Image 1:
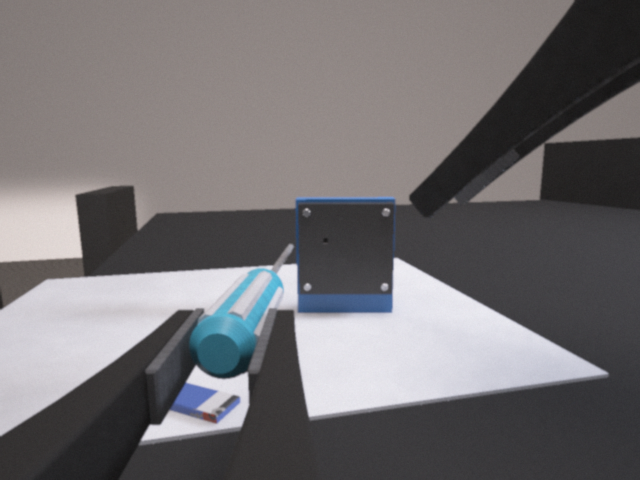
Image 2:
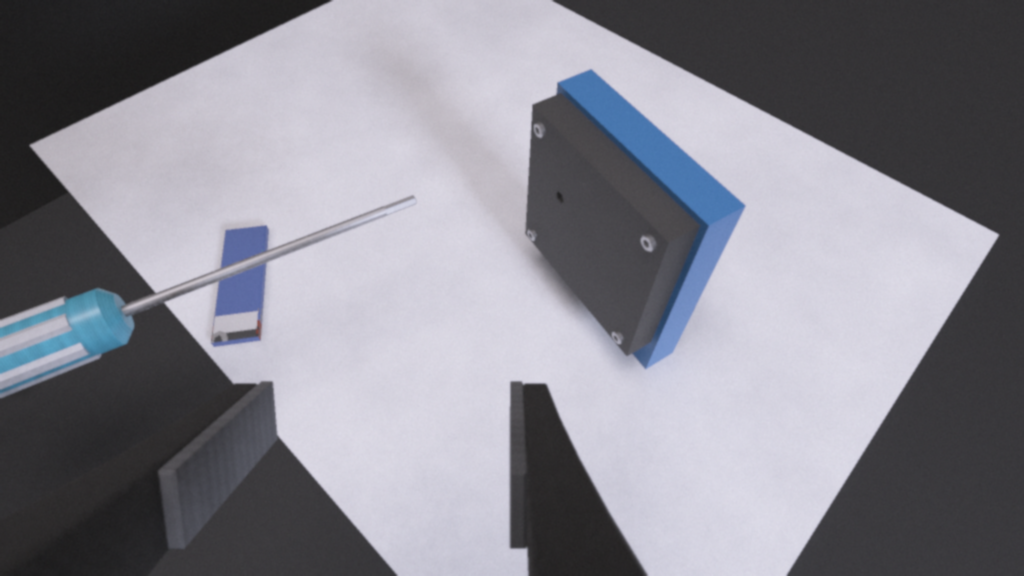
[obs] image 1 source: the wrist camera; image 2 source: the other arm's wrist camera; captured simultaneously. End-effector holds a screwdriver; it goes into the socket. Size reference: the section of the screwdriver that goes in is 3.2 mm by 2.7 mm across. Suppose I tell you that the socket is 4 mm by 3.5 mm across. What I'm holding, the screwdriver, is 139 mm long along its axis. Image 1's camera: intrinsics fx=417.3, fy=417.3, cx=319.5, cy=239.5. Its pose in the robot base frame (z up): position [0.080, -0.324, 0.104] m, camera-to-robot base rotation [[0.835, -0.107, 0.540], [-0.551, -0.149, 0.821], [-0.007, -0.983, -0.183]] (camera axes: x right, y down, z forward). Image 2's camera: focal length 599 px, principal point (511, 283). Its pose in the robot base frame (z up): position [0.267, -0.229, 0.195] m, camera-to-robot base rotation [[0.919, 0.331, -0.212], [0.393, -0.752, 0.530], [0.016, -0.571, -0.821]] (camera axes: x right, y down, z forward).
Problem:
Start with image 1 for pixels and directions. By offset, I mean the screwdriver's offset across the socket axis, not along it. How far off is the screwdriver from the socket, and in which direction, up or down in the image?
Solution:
4.5 mm up

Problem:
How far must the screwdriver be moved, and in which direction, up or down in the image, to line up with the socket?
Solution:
4.5 mm down
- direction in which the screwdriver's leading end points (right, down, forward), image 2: [0.86, -0.40, 0.32]
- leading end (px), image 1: (290, 246)
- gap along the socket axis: 41.2 mm
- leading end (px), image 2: (415, 199)

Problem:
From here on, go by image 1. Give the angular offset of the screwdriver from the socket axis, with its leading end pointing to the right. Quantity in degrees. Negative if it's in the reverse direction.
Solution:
2

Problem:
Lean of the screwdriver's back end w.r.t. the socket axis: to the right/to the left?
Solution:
left
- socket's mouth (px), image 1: (325, 240)
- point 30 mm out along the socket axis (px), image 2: (478, 235)
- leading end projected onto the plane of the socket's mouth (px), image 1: (296, 234)
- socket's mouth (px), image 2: (559, 197)

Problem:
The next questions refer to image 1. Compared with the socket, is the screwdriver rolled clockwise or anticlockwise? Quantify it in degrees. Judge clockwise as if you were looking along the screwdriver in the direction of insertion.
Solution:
Unclear from this view: somewhere between 29 degrees clockwise and 6 degrees anticlockwise. A closer look or another angle would help.
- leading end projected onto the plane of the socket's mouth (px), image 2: (527, 150)

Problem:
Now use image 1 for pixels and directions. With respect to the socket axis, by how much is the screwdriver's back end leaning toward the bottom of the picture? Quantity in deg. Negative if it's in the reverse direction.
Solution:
-1
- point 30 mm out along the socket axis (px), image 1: (325, 250)
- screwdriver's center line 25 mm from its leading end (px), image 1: (284, 255)
